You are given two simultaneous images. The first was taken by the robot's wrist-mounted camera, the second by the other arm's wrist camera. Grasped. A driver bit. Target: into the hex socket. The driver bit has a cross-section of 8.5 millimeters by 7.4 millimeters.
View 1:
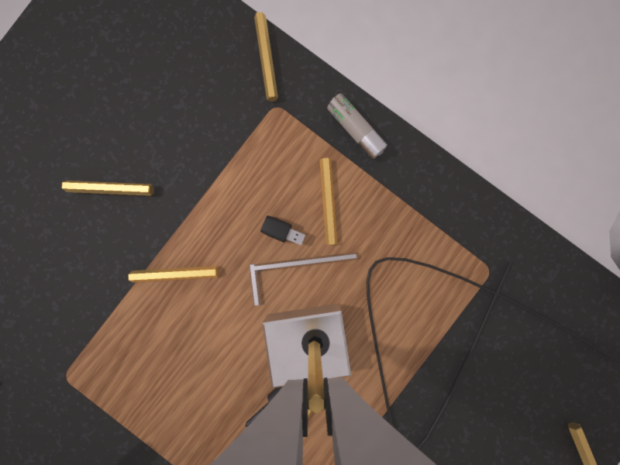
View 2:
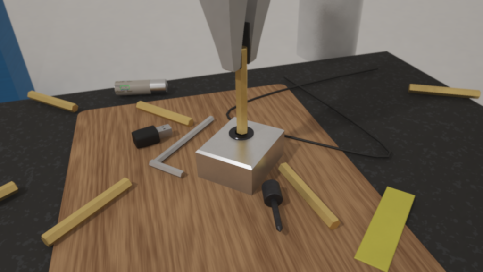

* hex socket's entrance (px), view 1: [315, 343]
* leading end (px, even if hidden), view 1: [314, 346]
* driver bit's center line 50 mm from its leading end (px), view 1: [315, 388]
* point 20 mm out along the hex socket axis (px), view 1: [316, 356]
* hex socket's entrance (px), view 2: [241, 131]
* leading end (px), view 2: [242, 131]
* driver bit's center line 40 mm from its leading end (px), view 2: [241, 81]
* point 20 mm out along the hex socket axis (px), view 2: [240, 107]
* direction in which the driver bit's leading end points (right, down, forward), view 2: [0.01, 0.83, 0.55]
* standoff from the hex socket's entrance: 1.0 mm
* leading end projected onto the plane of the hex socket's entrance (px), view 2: [242, 133]
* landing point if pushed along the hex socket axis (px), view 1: [314, 346]

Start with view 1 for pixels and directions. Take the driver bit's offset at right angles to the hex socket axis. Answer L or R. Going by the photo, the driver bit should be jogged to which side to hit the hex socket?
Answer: R

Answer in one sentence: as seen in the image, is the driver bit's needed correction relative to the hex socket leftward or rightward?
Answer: Its needed correction is rightward.

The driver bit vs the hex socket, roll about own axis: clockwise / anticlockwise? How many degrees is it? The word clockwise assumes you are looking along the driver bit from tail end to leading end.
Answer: clockwise, 6 degrees

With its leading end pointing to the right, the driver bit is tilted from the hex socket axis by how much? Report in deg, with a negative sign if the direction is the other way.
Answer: 0

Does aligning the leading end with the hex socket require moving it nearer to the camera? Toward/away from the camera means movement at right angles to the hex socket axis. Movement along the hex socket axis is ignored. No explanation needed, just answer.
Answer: yes

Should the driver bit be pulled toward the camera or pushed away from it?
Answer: pulled
